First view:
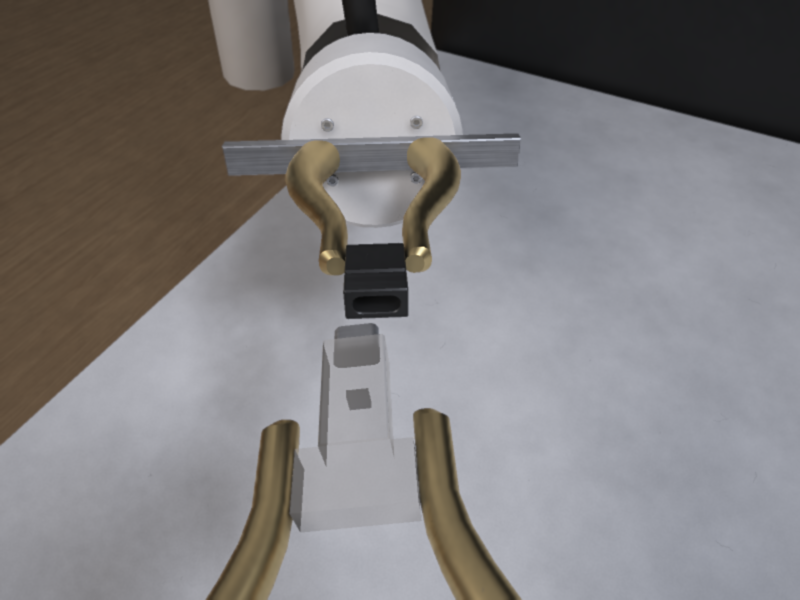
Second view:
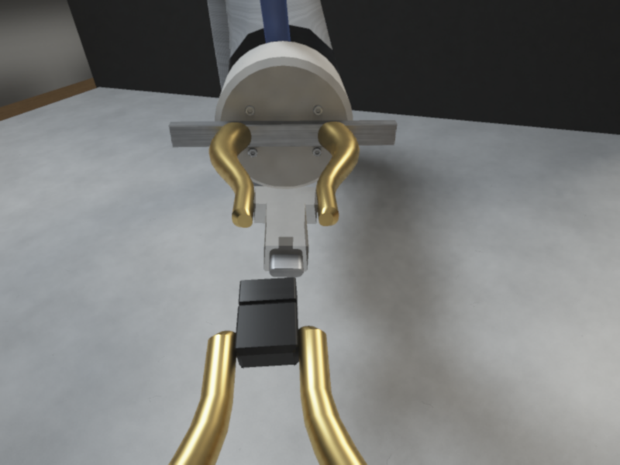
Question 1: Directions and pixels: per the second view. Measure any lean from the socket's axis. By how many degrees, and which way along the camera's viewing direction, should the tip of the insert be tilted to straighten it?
9° away from the camera
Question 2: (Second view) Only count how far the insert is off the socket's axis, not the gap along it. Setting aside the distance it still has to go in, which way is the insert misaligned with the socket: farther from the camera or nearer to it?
Farther
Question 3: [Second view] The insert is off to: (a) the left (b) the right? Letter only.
b
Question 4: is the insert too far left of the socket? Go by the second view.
no
